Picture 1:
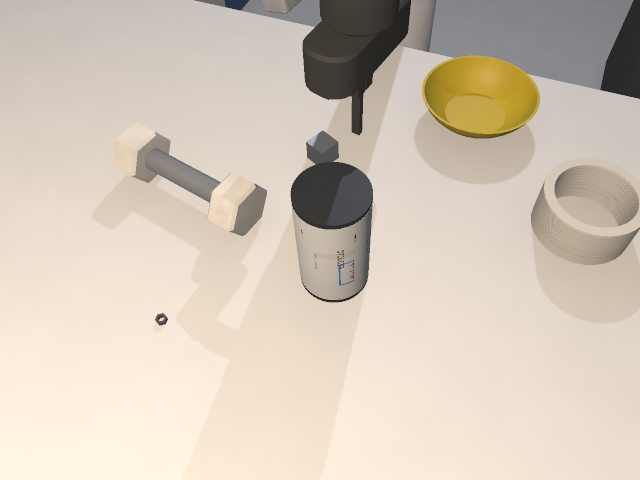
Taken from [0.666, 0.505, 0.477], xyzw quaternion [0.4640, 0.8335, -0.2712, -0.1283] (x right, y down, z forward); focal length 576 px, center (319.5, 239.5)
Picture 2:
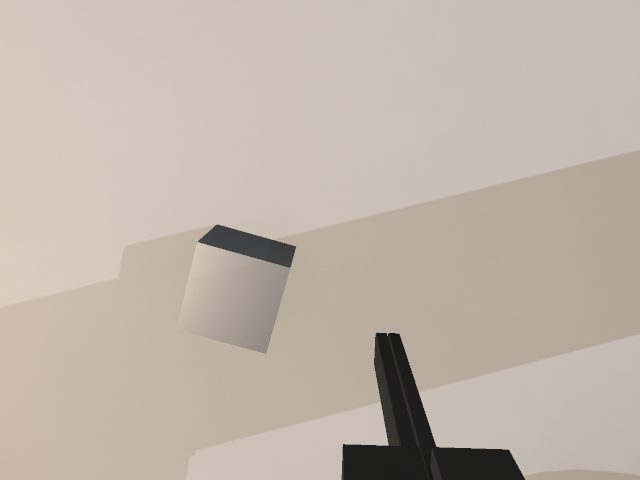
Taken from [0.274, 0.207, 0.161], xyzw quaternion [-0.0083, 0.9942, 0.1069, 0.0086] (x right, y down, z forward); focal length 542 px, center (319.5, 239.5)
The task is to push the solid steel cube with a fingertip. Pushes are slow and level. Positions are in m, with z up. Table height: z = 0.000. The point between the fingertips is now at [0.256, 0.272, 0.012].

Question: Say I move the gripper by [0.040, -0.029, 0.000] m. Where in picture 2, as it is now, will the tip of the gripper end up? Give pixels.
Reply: [250, 250]

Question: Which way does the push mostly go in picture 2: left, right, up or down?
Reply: left

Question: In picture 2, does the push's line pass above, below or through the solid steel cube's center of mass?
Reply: Above it

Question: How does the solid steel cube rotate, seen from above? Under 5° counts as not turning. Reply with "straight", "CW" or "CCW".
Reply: CCW

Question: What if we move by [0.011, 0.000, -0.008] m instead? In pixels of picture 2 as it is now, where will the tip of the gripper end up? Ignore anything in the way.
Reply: [348, 336]

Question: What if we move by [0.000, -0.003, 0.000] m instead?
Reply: [386, 338]

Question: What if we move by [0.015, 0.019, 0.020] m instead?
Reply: [333, 444]

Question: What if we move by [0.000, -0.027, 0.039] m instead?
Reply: [410, 302]
